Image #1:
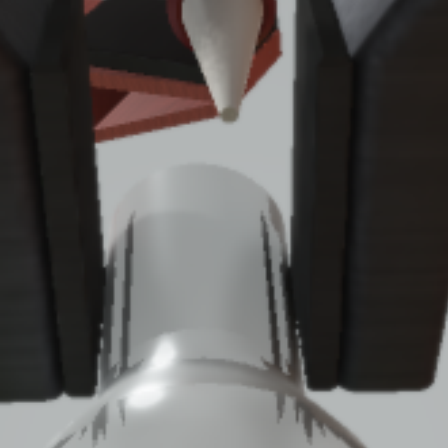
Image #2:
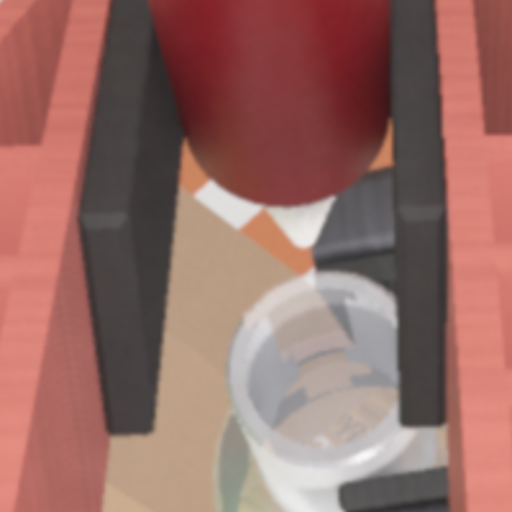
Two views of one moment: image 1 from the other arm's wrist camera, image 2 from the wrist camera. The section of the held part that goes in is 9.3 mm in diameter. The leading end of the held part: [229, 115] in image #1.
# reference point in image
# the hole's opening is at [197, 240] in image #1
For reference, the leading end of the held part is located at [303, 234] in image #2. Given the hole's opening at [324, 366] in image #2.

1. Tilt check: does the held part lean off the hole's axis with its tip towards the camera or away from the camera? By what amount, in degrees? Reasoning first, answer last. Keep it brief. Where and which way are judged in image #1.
Tip at [229, 115]
20 mm back along its center line: [223, 23]
If it were straight, that would be at [223, 30]
The difference has a component of 7.1 px towards the camera
At about 8.6 px/mm, that's 7.1 / 8.6 = 0.8 mm
Its rear end leans asin(0.8 / 20) = 2° that way, so its tip points away from the camera
Final answer: Away, 2°
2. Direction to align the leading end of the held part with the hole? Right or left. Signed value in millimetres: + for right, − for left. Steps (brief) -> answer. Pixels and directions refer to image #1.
Tip at [229, 115], hole at [197, 240]
Gap along the axis ≈ 22.2 mm
Pushed straight in, it lands at [237, 234]
Its miss has a component of 40.4 px right
Scale that way ≈ 11.2 px/mm
Offset = 40.4 / 11.2 = 3.6 mm
Final answer: -3.6
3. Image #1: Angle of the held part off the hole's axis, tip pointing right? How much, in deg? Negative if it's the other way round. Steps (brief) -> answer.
Tip at [229, 115]
20 mm back along its center line: [223, 23]
If it were straight, that would be at [223, 30]
The difference has a component of 0.1 px left
At about 8.88 px/mm, that's 0.1 / 8.88 = 0.0 mm
Its rear end leans asin(0.0 / 20) = 0° that way
Final answer: 0
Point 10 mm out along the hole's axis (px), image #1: [195, 182]
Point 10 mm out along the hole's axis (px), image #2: [314, 332]
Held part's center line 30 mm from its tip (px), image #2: [281, 68]
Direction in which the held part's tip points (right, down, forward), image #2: [-0.01, 0.44, 0.90]
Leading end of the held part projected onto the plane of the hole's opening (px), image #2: [327, 321]
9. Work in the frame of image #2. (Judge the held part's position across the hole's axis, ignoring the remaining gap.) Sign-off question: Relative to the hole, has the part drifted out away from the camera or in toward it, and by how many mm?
Out away from the camera, 3.5 mm
